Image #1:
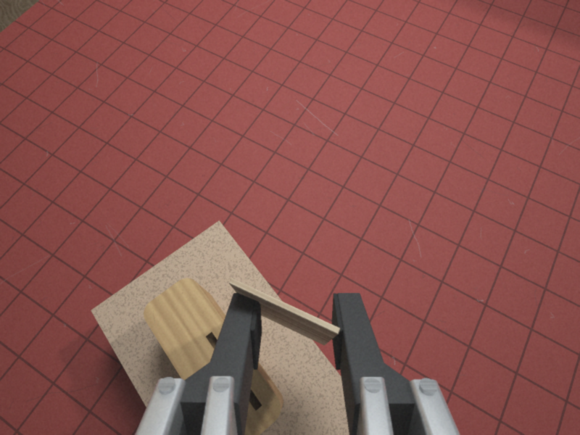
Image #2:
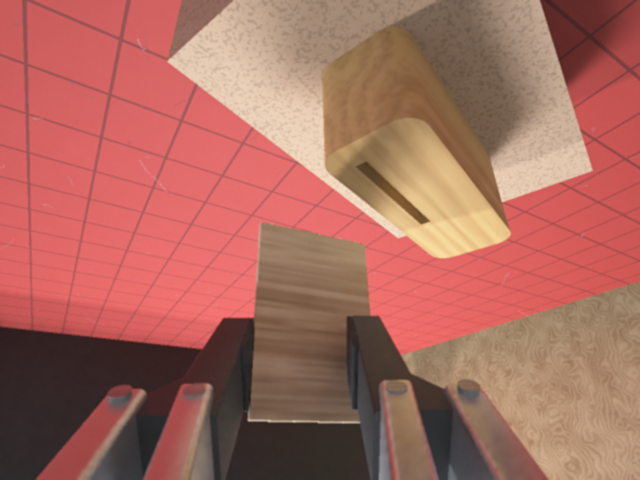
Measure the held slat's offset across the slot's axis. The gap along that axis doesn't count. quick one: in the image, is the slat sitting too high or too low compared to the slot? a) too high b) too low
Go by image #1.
a
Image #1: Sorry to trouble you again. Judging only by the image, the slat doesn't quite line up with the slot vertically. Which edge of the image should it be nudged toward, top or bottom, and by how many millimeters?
Bottom, 20.6 mm
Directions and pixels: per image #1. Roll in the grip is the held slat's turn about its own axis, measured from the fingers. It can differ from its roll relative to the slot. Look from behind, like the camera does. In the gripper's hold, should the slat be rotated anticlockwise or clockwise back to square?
It should be rotated anticlockwise by 25 degrees.
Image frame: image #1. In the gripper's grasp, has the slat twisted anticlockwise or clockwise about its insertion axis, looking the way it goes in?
Clockwise
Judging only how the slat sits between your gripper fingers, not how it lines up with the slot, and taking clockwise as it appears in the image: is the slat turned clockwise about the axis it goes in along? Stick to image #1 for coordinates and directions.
Yes
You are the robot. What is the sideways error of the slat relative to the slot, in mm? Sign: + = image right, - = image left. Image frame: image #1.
+26.6 mm
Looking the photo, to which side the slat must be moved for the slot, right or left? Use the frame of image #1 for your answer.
Left
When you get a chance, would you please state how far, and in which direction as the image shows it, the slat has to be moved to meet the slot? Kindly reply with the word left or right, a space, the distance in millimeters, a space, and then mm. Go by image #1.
left 26.6 mm
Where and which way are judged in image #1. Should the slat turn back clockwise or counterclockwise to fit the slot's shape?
clockwise
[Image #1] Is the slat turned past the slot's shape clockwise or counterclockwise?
counterclockwise
